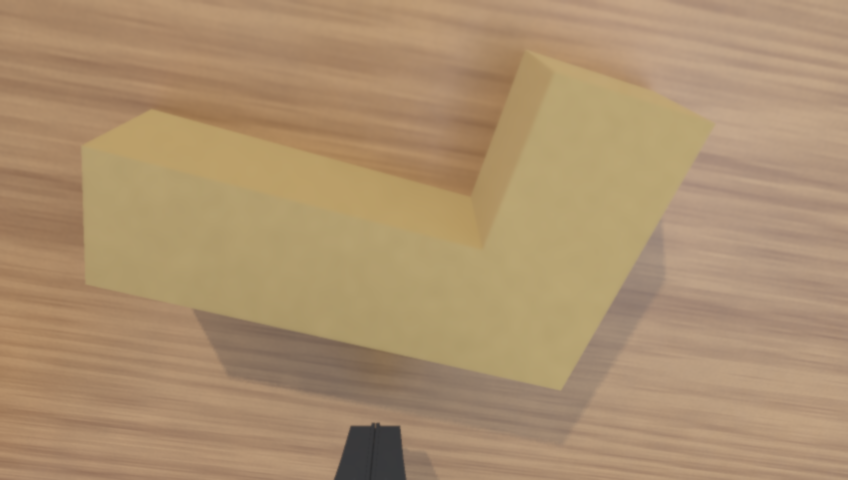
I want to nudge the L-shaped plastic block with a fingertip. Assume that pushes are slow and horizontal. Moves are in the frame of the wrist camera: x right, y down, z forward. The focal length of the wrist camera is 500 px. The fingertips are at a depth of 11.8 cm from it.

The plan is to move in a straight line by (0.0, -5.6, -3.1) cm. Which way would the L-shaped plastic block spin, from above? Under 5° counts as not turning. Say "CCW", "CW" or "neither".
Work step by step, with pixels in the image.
The push goes from (376, 440) to (361, 187).
In the image, it goes mostly up.
The center of mass is at (410, 232).
The push's line passes left of the center of mass.
Pushing up, left of the center of mass, turns it clockwise.
Answer: CW
